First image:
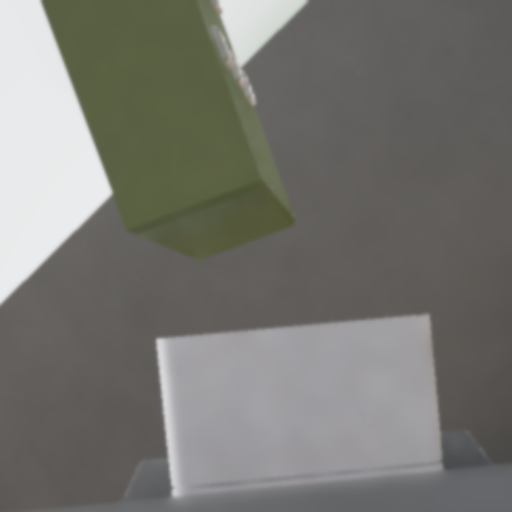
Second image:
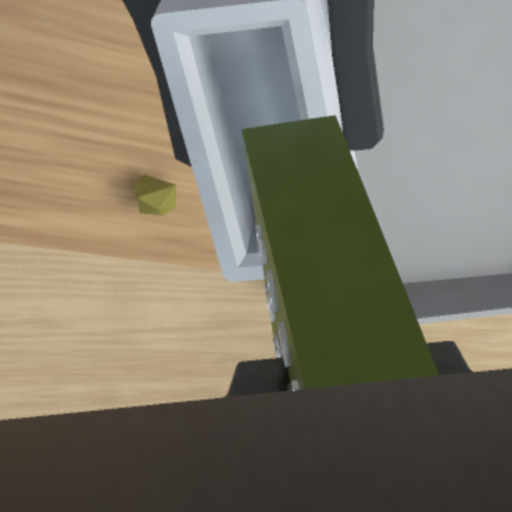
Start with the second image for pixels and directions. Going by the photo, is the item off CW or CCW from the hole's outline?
It's off 5° CW.
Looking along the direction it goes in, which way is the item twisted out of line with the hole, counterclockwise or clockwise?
It's twisted 5° clockwise out of line.
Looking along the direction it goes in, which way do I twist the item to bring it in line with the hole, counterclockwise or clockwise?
Twist it 5° counterclockwise.
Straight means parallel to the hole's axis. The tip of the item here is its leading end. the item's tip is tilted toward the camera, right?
no
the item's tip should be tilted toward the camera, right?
yes
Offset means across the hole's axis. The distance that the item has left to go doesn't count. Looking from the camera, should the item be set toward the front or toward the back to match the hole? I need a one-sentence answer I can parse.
It should be set toward the front.
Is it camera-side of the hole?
No.
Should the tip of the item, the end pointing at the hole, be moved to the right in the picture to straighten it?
Yes
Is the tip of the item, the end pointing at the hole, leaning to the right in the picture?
No
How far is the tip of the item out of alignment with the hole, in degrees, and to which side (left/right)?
14 degrees, left
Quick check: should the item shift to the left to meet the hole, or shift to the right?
It should shift to the left.
